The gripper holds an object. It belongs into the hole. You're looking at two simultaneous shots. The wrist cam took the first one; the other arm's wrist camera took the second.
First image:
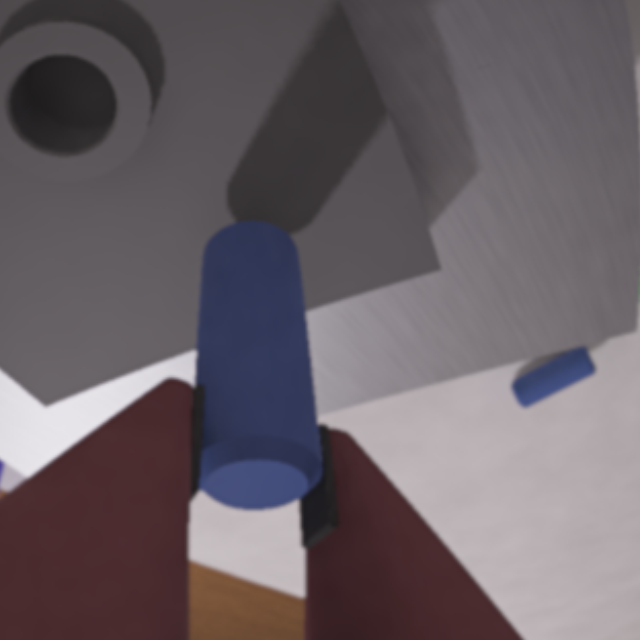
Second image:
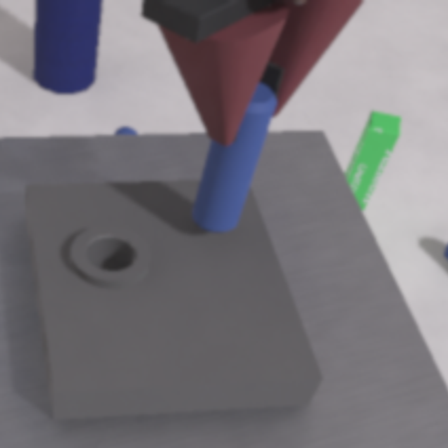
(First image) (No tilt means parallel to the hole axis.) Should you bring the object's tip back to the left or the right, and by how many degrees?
The right, 1.8°

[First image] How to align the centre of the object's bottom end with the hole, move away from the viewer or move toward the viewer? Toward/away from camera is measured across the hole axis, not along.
toward

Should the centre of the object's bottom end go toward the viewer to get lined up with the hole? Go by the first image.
yes
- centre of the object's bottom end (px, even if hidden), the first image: (250, 253)
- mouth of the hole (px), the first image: (61, 106)
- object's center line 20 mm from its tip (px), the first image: (252, 332)
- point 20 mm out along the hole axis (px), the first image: (19, 164)
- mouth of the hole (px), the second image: (110, 252)
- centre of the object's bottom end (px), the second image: (213, 221)
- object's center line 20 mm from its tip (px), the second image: (228, 171)
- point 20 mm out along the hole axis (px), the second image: (117, 204)
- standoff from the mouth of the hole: 2 mm
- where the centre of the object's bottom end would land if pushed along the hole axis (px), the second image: (212, 225)
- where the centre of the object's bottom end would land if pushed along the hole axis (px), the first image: (250, 248)
